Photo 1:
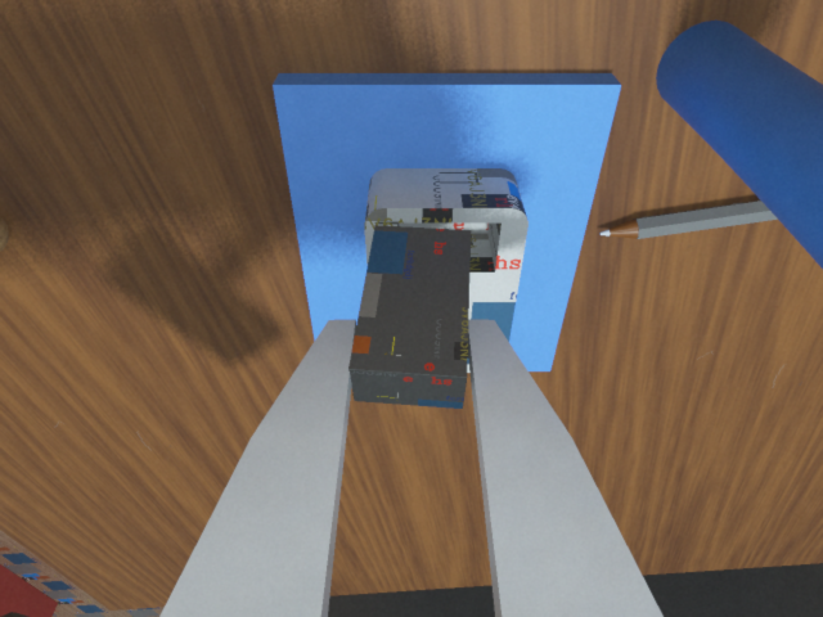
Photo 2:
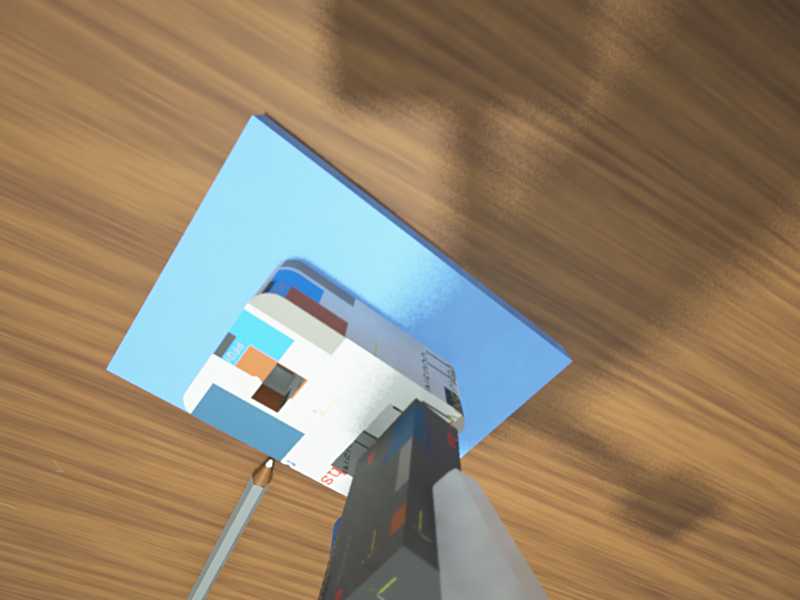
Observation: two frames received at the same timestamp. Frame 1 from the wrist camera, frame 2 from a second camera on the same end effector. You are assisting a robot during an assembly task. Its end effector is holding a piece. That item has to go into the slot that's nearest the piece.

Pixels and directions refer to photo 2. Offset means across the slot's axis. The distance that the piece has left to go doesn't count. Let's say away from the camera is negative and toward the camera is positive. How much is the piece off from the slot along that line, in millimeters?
+5.3 mm
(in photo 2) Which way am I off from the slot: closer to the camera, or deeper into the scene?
Closer to the camera.
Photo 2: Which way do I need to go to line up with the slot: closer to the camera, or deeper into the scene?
Deeper into the scene.
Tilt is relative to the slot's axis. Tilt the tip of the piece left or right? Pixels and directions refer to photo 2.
Left
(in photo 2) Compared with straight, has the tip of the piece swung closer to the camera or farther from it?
farther
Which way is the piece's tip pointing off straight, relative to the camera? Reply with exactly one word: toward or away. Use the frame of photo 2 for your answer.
away
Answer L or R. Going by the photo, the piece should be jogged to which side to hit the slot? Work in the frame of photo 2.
L
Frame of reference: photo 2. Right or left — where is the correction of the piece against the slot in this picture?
Left
